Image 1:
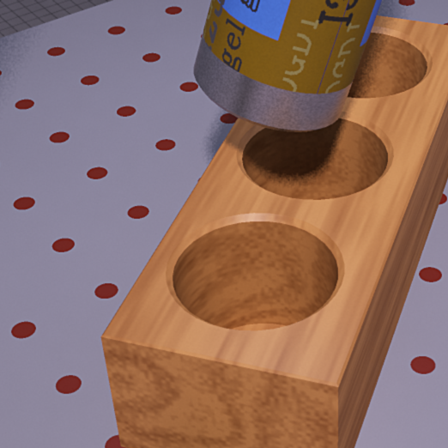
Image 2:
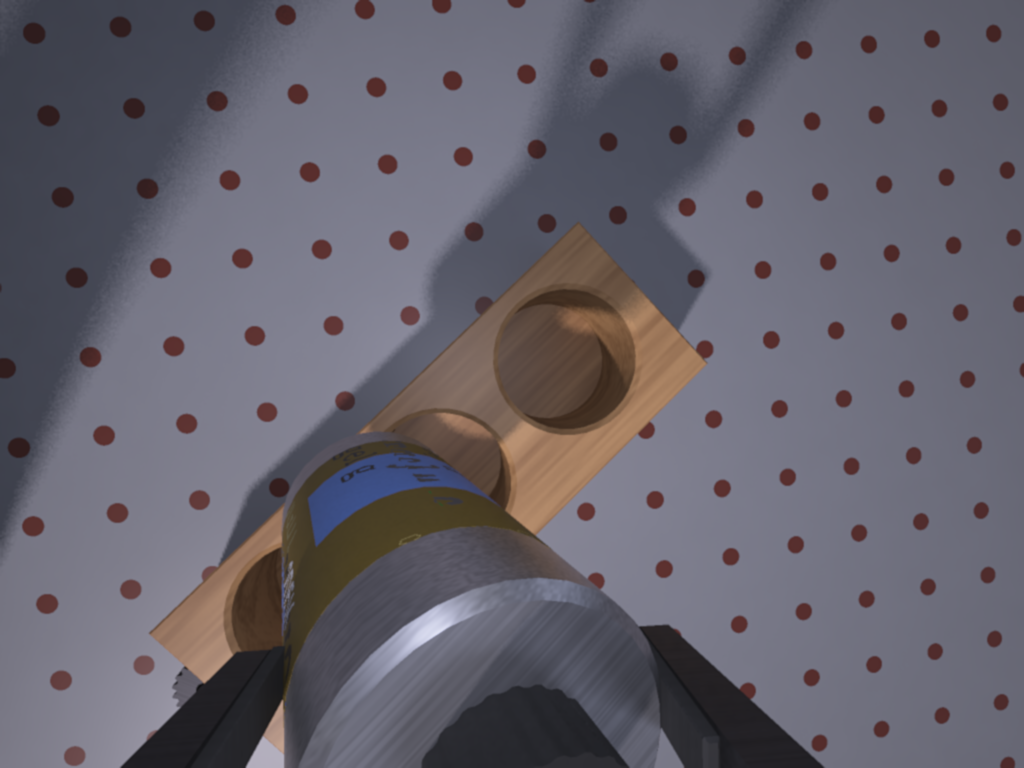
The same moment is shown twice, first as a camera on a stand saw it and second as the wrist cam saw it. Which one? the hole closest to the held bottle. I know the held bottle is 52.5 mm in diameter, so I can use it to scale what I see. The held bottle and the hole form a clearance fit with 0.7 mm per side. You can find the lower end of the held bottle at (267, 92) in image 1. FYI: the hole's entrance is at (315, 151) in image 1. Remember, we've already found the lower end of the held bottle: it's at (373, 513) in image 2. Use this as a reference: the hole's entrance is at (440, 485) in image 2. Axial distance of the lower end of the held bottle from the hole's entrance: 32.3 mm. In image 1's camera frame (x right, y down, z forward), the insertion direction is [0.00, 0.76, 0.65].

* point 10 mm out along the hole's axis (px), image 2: (439, 491)
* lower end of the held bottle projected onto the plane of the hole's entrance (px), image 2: (387, 490)

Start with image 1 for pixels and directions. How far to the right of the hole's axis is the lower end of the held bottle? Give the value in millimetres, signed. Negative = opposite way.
-16.5

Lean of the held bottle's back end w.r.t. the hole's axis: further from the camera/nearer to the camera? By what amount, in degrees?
4 degrees further

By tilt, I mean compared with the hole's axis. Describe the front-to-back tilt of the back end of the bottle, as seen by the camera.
Leaning away from the camera
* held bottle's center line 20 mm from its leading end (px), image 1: (283, 41)

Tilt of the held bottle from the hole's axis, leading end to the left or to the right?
left

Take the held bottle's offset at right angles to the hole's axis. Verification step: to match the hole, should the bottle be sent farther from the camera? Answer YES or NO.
YES
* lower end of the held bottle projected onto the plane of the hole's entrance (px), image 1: (270, 169)
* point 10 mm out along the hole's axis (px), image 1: (314, 129)
